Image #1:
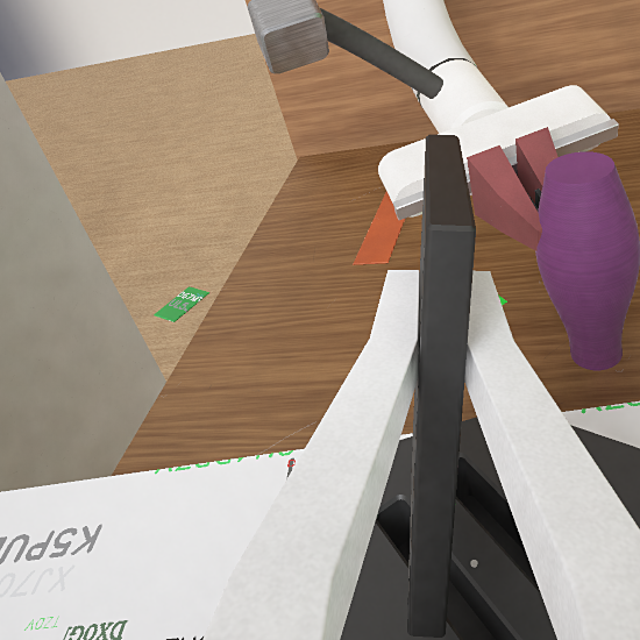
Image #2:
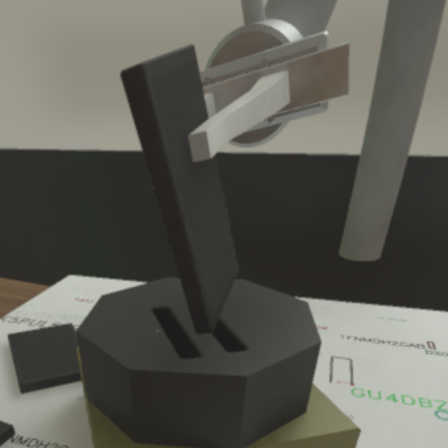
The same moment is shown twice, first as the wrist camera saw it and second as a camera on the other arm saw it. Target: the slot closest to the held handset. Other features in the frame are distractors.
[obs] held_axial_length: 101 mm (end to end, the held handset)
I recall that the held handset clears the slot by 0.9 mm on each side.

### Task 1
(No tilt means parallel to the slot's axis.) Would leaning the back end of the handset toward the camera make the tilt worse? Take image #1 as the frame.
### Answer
No

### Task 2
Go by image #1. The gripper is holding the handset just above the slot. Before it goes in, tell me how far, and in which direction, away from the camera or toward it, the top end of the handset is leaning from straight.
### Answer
5 degrees, away from the camera

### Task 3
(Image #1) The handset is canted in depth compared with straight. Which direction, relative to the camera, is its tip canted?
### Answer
Toward the camera

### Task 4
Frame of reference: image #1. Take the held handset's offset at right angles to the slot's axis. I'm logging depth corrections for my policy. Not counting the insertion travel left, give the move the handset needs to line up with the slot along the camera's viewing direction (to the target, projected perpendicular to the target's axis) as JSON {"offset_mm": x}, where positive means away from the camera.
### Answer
{"offset_mm": -7}

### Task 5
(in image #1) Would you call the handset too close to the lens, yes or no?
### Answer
No

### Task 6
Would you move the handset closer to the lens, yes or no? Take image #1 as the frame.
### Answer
Yes

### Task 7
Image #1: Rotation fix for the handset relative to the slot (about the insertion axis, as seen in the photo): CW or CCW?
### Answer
CCW

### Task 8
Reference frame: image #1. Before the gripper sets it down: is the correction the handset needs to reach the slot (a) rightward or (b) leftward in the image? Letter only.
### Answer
a

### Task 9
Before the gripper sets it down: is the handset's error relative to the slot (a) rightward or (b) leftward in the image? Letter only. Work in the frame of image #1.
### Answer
b

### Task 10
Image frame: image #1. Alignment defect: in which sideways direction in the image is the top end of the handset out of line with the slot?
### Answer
Right

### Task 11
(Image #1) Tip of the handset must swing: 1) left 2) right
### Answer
2
